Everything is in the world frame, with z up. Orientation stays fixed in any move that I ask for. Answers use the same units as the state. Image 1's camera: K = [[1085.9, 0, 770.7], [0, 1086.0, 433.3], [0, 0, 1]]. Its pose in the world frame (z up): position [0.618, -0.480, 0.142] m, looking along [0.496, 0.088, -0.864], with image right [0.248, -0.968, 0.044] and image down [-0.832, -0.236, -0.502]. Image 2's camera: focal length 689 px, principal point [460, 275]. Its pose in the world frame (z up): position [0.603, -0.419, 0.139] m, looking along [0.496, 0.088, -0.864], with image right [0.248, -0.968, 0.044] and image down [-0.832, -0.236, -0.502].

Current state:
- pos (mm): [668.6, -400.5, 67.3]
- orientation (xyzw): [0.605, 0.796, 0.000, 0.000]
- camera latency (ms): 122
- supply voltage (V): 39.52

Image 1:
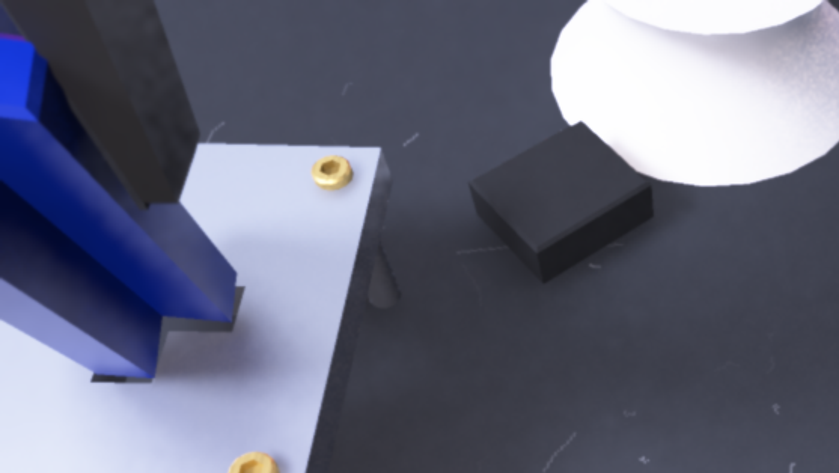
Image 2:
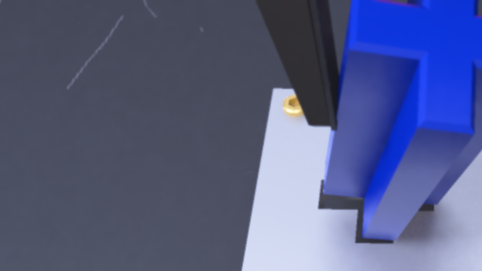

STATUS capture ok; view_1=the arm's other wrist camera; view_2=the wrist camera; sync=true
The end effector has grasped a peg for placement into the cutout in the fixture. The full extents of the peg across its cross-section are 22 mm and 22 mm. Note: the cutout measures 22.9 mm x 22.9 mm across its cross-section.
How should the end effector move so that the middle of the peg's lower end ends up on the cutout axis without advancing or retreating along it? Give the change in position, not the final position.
[0.3, 1.2, 0.0]
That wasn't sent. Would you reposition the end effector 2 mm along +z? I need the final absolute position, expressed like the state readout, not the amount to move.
[668.6, -400.5, 69.3]
